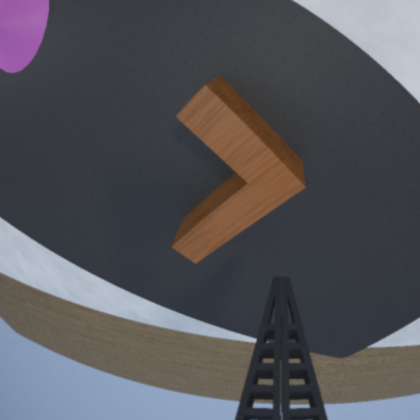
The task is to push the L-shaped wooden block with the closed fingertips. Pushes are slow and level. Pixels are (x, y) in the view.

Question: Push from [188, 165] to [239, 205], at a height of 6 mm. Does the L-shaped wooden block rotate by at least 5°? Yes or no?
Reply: Yes
